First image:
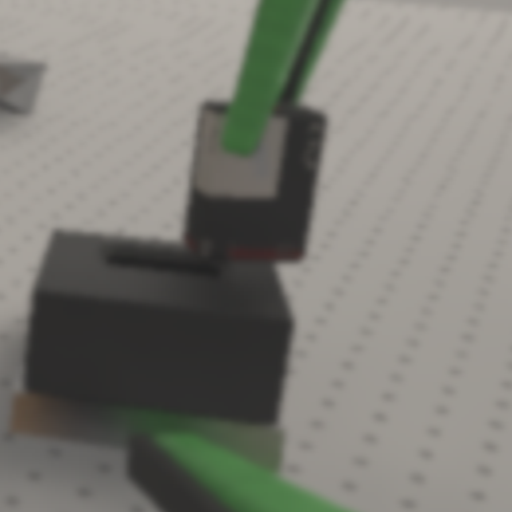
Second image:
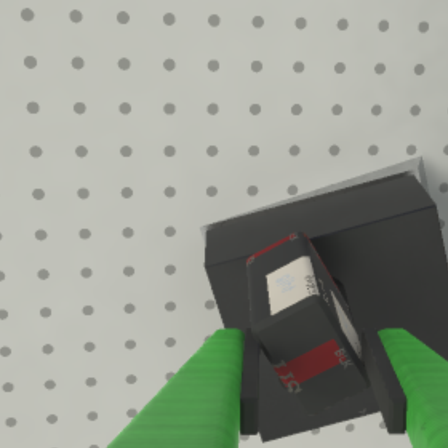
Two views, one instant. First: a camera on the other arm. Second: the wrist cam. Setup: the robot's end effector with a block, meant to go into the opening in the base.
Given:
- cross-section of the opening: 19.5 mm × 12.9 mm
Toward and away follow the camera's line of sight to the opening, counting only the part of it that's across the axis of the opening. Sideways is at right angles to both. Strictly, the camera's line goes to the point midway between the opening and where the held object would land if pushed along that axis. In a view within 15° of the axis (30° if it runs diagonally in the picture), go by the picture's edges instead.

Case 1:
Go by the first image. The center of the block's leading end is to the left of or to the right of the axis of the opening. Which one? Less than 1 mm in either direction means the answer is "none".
Right

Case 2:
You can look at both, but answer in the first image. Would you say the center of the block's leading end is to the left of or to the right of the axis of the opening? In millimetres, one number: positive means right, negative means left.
12

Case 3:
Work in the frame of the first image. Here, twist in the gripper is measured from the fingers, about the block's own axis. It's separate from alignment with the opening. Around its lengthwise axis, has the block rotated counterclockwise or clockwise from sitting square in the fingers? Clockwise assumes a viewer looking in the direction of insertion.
Counterclockwise

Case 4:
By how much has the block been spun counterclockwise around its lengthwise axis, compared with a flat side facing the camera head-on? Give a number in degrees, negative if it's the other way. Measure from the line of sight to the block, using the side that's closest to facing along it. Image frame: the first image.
19

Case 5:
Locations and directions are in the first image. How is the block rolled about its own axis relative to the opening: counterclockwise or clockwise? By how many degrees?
14° counterclockwise
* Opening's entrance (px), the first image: [164, 259]
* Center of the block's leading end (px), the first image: [241, 253]
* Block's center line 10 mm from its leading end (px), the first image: [249, 197]
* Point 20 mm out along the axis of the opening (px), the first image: [178, 147]
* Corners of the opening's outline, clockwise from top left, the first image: [108, 244], [220, 256], [224, 275], [105, 262]
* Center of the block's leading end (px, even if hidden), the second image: [297, 283]
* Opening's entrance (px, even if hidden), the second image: [311, 336]
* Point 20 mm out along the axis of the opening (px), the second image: [324, 398]
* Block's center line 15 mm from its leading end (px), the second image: [306, 324]
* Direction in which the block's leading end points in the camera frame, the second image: [-0.08, -0.36, 0.93]
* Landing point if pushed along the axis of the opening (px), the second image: [296, 277]
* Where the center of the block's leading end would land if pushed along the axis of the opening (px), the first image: [239, 267]
